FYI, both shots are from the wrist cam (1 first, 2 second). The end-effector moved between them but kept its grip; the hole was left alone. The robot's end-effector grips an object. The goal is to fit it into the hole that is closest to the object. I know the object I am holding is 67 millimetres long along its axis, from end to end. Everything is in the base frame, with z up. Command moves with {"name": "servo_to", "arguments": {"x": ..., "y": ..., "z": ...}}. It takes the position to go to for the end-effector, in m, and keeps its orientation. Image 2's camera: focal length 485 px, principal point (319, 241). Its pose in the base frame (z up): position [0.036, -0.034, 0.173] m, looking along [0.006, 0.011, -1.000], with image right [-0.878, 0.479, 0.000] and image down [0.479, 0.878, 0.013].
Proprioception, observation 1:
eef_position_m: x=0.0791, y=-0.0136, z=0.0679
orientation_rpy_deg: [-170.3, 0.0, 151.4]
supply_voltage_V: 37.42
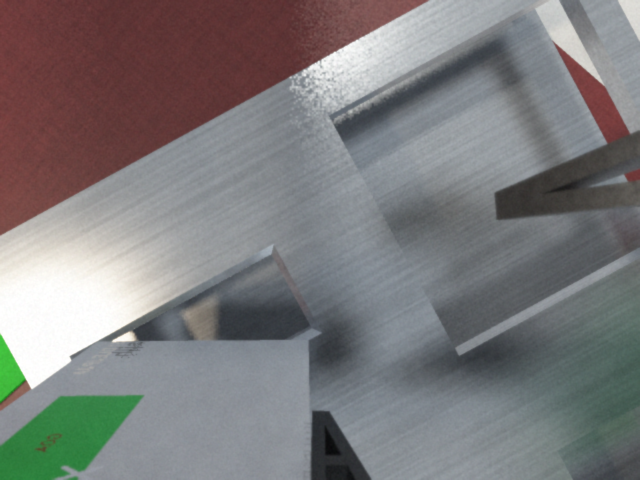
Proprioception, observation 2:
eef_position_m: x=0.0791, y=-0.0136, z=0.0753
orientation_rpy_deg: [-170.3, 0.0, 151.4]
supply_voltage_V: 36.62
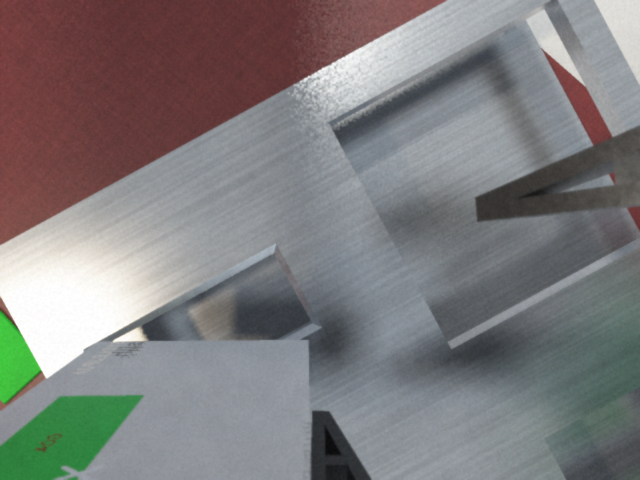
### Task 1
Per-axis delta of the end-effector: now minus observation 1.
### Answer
x=0.0000, y=0.0000, z=0.0074

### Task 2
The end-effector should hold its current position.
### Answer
{"name": "servo_to", "arguments": {"x": 0.0791, "y": -0.0136, "z": 0.0753}}
